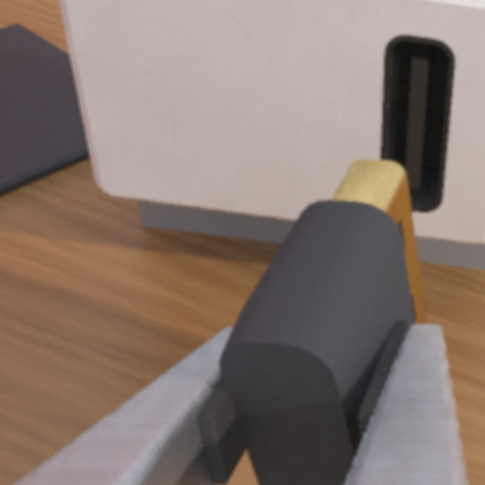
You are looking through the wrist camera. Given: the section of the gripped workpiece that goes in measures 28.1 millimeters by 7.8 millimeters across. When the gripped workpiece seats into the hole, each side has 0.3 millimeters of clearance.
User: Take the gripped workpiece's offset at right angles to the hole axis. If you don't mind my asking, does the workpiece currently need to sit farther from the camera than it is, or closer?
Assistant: closer
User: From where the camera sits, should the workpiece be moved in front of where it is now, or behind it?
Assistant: in front
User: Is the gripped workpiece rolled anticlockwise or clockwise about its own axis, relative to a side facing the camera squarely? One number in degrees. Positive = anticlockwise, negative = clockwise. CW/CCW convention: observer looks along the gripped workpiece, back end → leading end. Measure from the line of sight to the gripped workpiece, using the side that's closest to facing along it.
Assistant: 27
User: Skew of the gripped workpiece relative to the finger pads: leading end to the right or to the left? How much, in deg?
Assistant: Right, 7°
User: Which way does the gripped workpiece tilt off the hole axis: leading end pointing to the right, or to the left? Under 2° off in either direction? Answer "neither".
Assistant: Right
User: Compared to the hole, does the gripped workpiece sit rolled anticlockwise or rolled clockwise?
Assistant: Anticlockwise
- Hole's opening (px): [415, 129]
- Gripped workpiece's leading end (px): [390, 247]
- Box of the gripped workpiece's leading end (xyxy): [346, 157, 428, 326]
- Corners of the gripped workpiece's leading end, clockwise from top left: [346, 157], [405, 160], [428, 326], [377, 322]
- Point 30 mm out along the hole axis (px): [385, 255]
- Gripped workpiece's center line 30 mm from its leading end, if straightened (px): [353, 408]
